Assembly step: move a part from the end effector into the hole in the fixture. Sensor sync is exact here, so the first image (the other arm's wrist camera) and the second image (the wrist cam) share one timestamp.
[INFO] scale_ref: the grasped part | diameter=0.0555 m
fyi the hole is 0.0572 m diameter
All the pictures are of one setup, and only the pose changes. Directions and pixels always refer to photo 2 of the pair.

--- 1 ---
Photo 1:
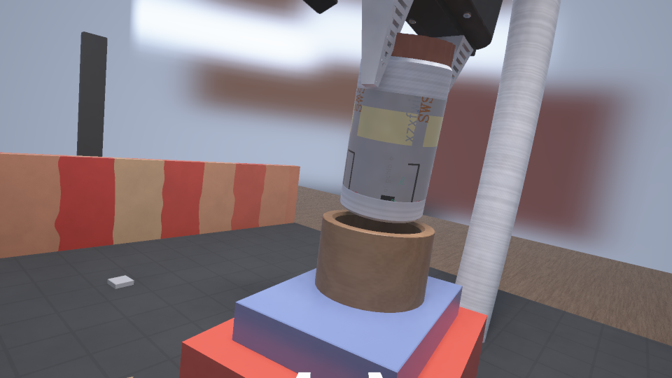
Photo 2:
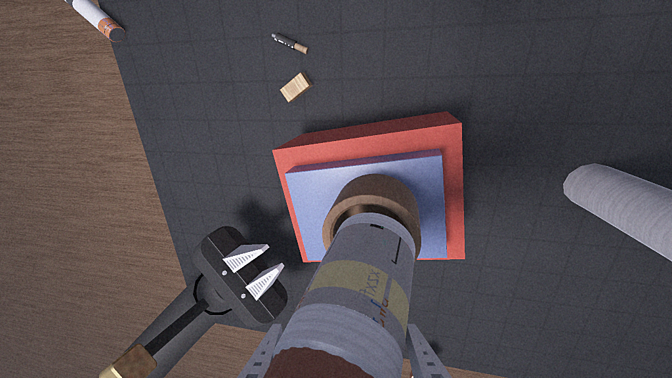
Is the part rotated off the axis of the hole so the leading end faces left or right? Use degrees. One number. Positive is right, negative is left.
+4.6
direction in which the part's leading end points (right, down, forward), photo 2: [0.30, -0.47, 0.83]

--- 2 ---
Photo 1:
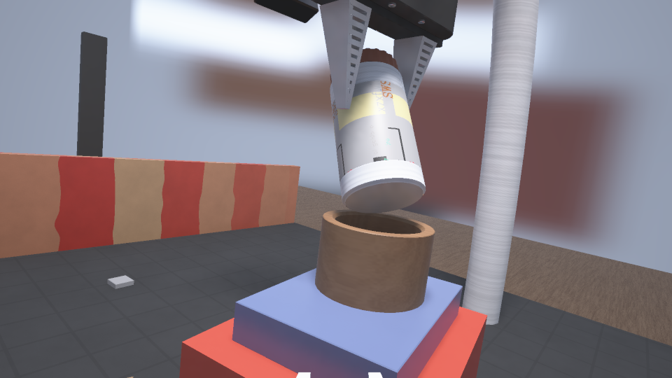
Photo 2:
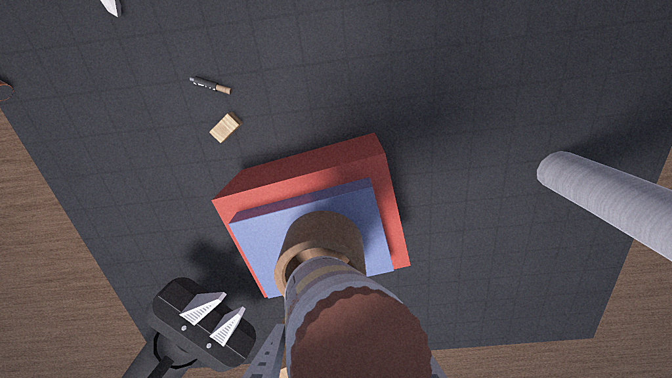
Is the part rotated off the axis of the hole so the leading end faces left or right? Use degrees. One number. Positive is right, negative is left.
-9.3
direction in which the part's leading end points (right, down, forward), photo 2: [-0.21, 0.11, 0.97]

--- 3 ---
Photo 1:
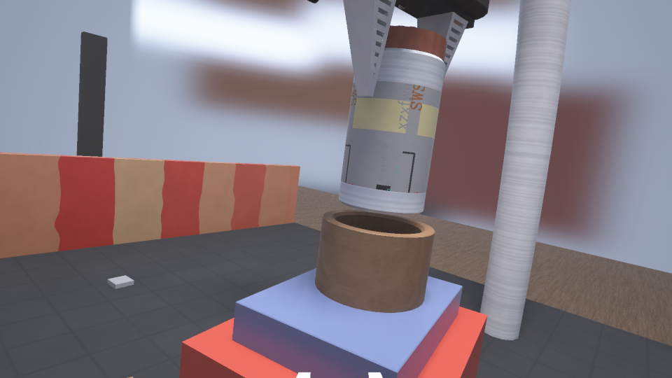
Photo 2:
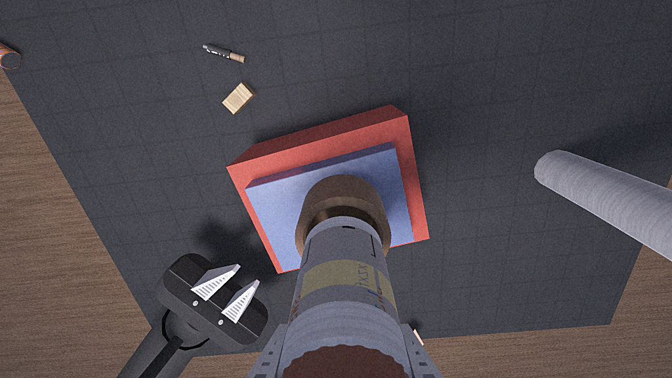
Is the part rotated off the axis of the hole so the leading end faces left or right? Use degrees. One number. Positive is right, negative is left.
0.0
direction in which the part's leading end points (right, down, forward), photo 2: [0.00, -0.41, 0.91]

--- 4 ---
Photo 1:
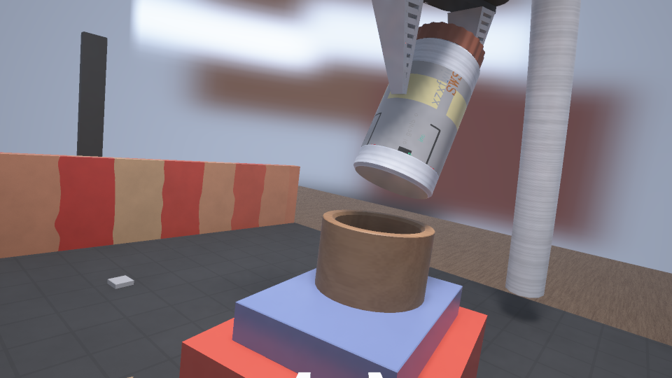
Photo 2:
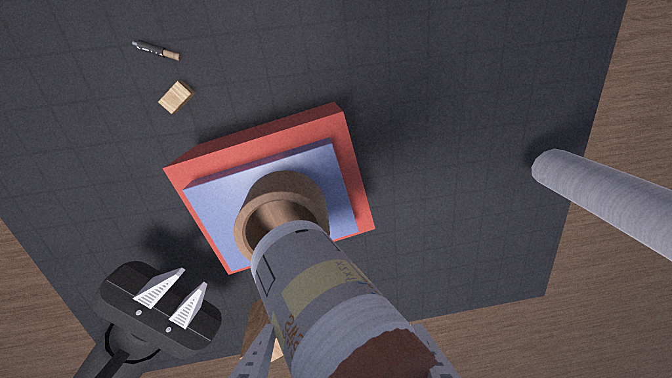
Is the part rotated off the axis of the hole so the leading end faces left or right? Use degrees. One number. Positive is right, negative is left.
-22.6
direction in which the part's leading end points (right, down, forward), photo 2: [-0.50, -0.37, 0.79]

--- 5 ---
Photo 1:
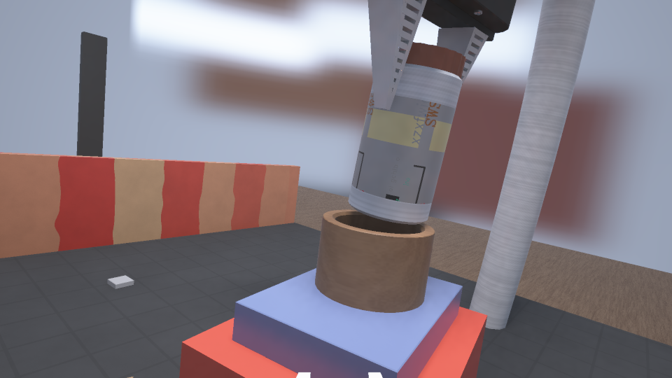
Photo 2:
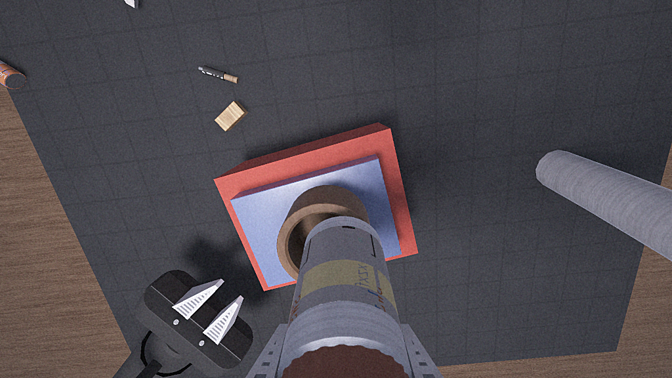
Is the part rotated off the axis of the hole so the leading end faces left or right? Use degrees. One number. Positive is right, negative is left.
-0.3
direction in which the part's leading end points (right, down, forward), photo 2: [0.00, -0.41, 0.91]

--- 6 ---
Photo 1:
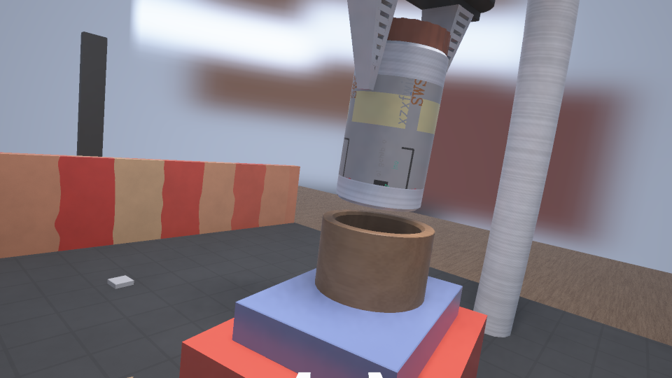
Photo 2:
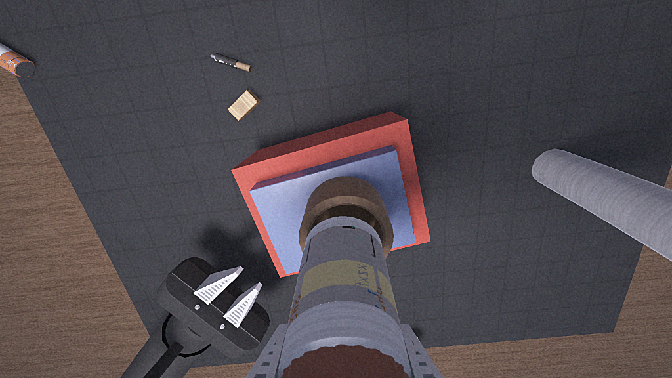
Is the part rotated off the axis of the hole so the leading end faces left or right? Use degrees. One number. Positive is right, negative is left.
+0.2
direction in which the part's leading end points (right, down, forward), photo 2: [0.00, -0.41, 0.91]
